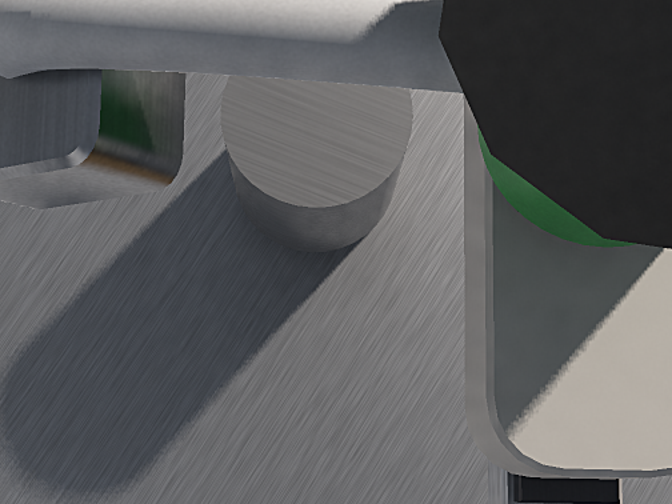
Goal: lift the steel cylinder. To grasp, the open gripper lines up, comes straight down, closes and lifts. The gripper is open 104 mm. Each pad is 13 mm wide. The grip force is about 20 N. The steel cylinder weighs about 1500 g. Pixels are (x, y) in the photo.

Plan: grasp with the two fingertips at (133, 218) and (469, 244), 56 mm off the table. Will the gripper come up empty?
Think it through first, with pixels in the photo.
Way in: clear.
The fingers overlap it by 14 mm from their tips.
They only catch its edge, so the first finger pushes it aside.
Answer: Yes
